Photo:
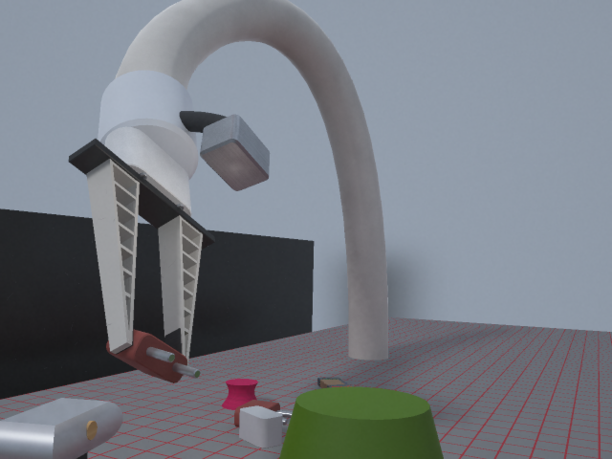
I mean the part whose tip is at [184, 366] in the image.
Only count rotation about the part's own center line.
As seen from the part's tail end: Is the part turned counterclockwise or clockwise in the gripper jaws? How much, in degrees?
counterclockwise, 3 degrees
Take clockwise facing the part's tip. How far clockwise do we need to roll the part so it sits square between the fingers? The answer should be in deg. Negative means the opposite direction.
-3
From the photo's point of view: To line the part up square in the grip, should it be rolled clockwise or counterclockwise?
counterclockwise
